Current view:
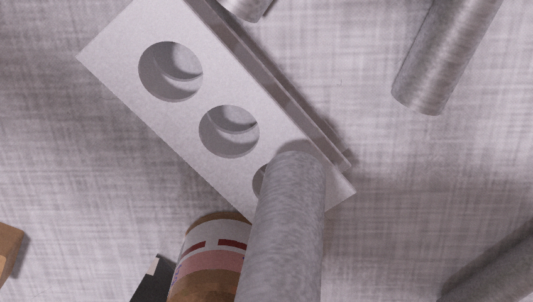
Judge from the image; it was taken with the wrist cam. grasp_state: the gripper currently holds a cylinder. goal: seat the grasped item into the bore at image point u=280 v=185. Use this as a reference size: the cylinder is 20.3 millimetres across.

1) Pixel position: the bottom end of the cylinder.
(295, 177)

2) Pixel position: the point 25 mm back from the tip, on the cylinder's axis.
(288, 225)

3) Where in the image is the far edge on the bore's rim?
(280, 208)

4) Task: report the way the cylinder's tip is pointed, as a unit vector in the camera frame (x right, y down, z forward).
[0.13, -0.52, 0.85]

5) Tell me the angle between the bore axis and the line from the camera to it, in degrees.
35°

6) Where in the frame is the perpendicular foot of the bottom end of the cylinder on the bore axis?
(280, 206)

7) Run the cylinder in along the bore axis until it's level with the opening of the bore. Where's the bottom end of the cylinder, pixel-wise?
(294, 156)

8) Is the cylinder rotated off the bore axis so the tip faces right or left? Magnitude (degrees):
right, 5°

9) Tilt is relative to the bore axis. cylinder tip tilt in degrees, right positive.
5

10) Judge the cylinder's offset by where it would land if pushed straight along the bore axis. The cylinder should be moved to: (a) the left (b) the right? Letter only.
a

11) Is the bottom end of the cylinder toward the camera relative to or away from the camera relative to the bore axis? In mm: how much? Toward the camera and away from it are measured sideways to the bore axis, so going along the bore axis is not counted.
toward, 12.3 mm
